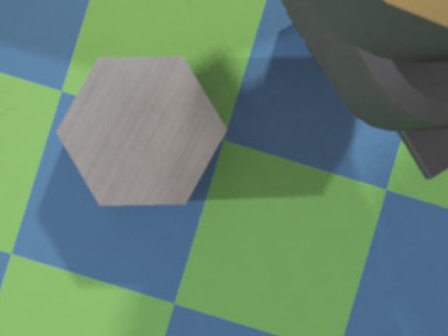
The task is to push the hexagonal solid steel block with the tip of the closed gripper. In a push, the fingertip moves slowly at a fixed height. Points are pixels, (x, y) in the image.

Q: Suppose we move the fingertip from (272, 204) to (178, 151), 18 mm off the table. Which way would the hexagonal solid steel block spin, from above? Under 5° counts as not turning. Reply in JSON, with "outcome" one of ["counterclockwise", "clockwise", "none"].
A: {"outcome": "none"}
